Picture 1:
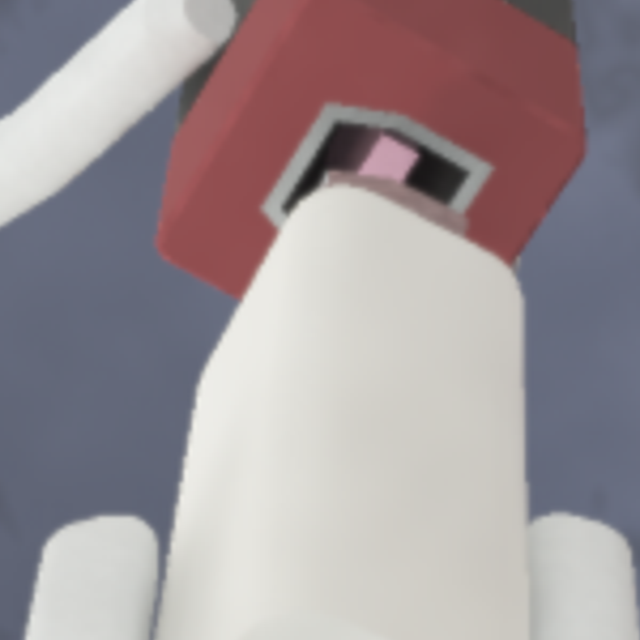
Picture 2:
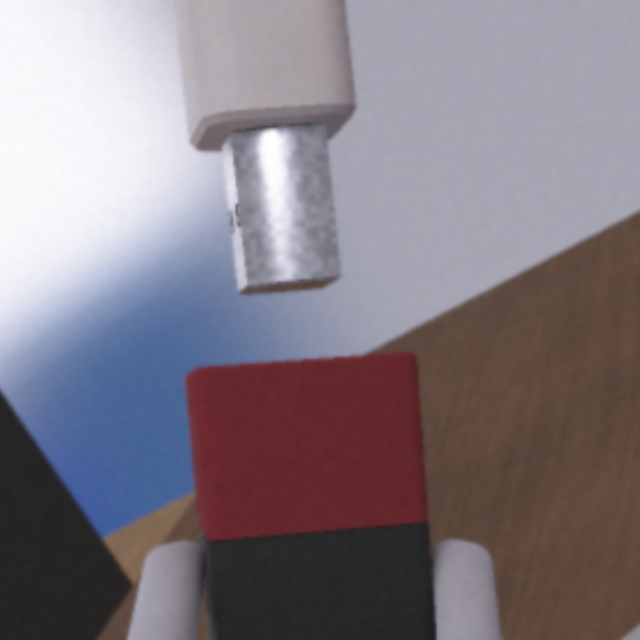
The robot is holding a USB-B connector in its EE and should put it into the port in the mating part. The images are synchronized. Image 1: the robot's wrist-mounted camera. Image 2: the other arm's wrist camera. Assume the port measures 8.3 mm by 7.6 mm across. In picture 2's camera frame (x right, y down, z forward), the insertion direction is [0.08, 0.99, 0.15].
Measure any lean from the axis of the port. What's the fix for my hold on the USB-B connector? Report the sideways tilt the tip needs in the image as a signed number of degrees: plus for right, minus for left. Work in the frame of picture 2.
-2°

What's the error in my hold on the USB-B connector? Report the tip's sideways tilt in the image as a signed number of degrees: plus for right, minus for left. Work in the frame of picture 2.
2°

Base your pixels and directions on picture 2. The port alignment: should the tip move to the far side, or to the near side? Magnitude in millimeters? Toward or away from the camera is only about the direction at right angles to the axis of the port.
0.0 mm

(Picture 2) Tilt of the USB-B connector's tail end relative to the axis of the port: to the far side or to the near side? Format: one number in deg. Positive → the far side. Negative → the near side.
1
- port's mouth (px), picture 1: (369, 199)
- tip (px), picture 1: (367, 246)
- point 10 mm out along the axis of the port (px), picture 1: (366, 281)
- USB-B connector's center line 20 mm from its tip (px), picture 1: (353, 419)
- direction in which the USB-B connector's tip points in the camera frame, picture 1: [-0.01, -0.56, 0.83]
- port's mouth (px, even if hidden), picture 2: (294, 362)
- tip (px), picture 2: (288, 287)
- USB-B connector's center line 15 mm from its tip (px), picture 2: (266, 94)
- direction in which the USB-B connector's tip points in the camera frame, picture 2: [0.10, 0.98, 0.14]
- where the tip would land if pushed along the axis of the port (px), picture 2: (294, 362)
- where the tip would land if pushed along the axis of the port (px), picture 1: (369, 198)

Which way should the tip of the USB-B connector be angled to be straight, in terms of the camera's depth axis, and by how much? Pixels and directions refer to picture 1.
Toward the camera, 2°

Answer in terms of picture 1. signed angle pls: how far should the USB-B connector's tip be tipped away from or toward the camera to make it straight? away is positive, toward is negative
-2°
